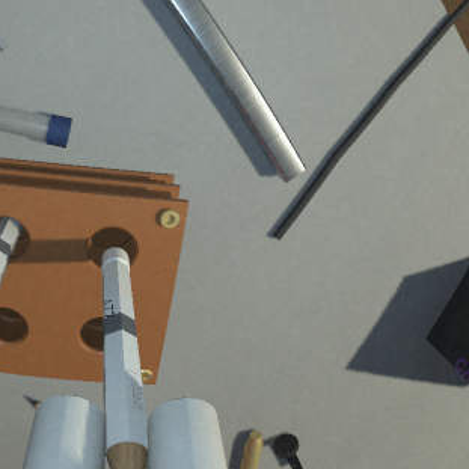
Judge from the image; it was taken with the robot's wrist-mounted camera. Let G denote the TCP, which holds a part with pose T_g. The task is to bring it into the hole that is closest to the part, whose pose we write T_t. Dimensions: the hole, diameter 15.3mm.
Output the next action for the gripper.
It's lined up and straight, so guide it straight in.
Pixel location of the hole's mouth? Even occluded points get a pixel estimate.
[111, 250]
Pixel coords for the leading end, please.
[115, 257]
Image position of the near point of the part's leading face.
[114, 249]
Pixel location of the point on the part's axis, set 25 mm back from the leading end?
[117, 301]
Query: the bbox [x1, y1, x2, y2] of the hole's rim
[87, 228, 135, 271]
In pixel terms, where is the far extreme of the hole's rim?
[112, 271]
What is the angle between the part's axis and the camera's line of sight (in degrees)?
27
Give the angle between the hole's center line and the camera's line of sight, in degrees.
26
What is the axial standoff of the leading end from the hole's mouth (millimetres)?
6
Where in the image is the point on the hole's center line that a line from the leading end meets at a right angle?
[111, 259]
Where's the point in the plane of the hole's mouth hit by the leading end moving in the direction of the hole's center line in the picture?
[114, 249]
